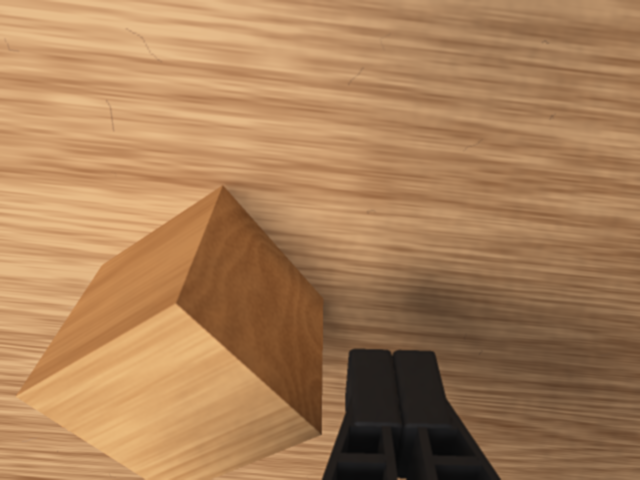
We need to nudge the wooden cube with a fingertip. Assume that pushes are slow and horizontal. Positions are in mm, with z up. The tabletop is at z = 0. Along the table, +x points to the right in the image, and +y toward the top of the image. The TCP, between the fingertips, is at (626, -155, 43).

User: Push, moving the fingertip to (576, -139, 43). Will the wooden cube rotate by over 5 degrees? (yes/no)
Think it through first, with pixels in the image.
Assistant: The push goes from (388, 376) to (162, 321).
In the image, it goes mostly left.
The center of mass is at (197, 338). Projected to the push's height, it's at (180, 391).
The push's line passes above the center of mass.
Pushing left, above the center of mass, turns it counterclockwise.
Answer: yes

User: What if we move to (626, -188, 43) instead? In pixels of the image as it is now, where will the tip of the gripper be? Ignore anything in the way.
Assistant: (378, 457)

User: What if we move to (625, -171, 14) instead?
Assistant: (371, 336)

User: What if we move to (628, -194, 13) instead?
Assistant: (377, 385)

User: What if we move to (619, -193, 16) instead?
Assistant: (350, 390)
